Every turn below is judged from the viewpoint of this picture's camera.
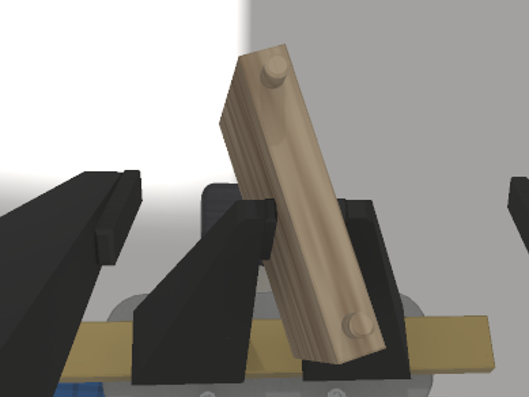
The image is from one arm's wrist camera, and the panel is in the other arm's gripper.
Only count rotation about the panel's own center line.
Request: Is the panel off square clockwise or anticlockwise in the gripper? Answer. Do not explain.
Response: Anticlockwise
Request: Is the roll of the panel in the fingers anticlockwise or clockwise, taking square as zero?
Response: Anticlockwise
